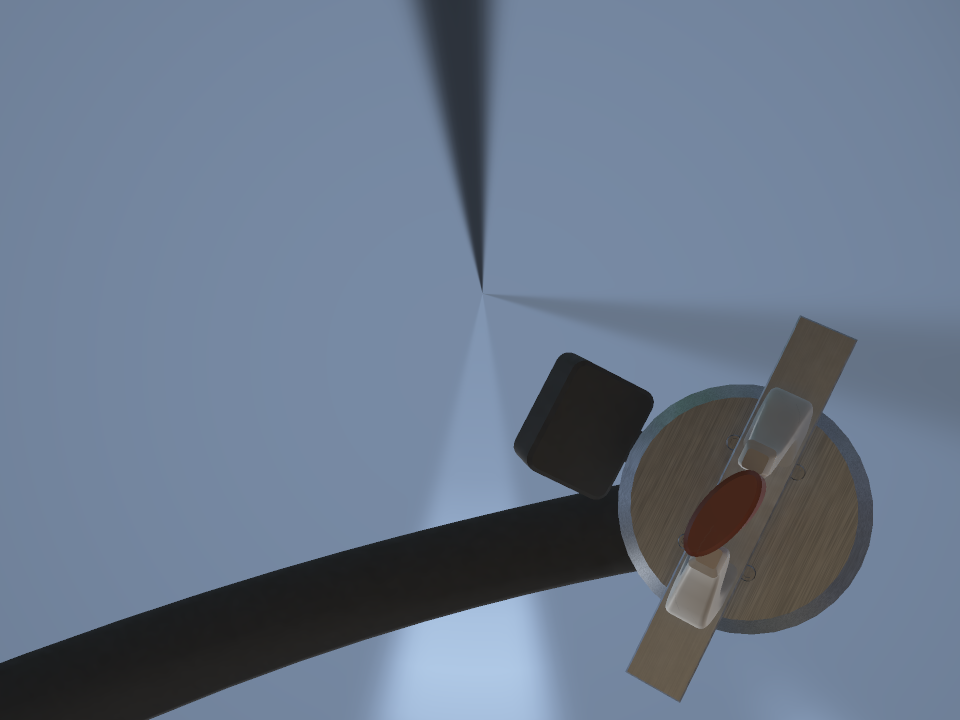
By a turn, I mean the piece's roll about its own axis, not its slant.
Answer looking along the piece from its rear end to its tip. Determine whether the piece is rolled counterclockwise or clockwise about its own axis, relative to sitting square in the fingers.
counterclockwise
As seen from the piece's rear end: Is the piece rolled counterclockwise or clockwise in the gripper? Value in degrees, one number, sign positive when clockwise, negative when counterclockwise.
-14
